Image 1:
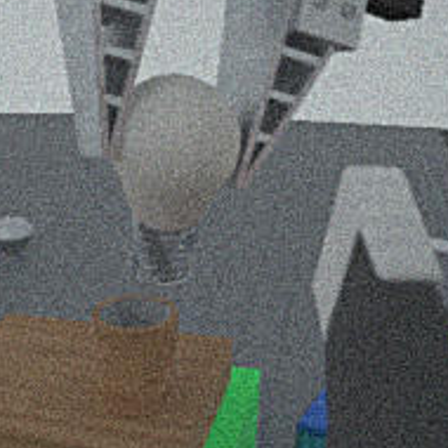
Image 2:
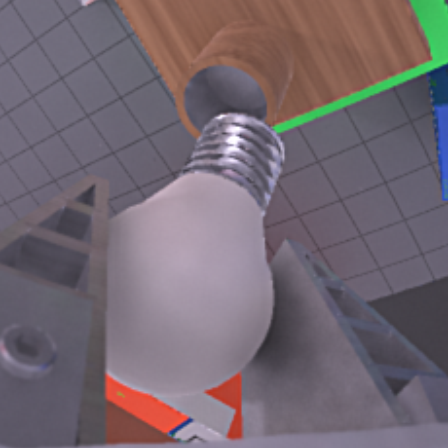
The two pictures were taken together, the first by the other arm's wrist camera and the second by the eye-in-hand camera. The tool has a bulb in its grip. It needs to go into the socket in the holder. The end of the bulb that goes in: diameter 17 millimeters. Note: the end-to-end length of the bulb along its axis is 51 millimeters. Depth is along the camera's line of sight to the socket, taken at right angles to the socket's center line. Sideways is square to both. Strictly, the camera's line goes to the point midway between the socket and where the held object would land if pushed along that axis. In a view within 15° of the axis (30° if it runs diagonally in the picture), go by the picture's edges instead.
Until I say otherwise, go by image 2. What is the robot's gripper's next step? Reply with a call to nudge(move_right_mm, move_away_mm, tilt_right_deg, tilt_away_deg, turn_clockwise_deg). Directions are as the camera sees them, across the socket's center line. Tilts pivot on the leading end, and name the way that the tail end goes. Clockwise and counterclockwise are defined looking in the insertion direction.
nudge(-7.2, 0.5, -2, -13, 0)
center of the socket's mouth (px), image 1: [134, 312]
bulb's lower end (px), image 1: [160, 269]
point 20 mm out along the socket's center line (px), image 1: [132, 238]
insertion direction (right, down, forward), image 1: [0.06, 0.93, 0.36]
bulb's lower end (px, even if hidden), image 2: [244, 144]
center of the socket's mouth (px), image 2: [224, 105]
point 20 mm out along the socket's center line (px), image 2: [196, 152]
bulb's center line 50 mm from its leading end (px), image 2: [133, 373]
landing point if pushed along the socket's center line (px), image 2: [256, 119]
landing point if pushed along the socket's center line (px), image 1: [160, 307]
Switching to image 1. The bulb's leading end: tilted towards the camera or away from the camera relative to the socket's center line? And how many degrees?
away, 12°
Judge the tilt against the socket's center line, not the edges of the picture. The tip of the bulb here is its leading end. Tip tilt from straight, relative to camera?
12° away from the camera.
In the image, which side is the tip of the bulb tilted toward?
Left
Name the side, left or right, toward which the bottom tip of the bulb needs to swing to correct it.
right
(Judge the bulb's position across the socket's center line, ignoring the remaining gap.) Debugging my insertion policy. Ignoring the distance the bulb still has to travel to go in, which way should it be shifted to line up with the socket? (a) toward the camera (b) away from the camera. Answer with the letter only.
a
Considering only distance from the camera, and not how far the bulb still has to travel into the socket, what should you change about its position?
Move it closer to the camera
